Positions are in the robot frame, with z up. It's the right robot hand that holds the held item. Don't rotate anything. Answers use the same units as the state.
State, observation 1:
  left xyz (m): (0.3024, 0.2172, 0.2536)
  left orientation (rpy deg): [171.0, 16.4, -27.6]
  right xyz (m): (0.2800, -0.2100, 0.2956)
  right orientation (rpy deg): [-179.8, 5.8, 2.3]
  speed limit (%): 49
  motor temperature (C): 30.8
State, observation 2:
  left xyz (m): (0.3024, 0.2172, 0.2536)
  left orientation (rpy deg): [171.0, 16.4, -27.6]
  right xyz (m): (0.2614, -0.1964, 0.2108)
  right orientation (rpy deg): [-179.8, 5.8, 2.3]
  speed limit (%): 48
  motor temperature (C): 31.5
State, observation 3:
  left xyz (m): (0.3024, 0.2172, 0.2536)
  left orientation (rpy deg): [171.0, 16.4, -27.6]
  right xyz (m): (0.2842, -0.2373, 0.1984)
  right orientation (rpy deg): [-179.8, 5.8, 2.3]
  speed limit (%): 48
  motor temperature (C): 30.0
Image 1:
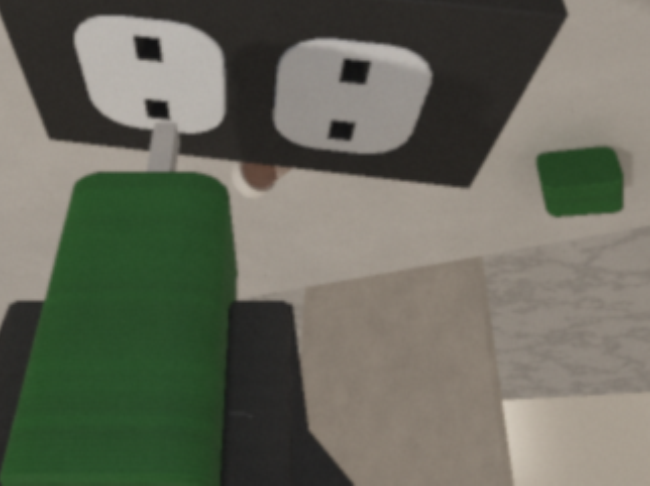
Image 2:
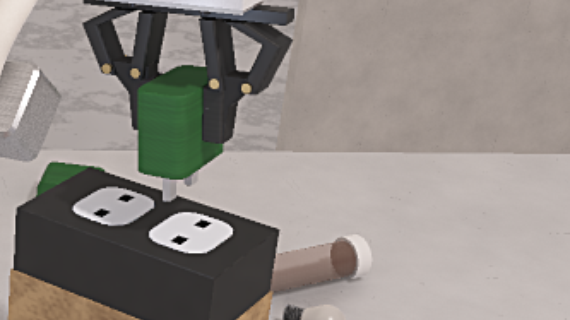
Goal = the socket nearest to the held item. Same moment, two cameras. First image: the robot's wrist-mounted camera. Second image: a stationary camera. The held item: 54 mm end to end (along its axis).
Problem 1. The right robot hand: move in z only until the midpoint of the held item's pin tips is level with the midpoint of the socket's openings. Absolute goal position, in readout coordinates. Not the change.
(0.2842, -0.2373, 0.1804)
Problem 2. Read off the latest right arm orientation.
[-179.8, 5.8, 2.3]
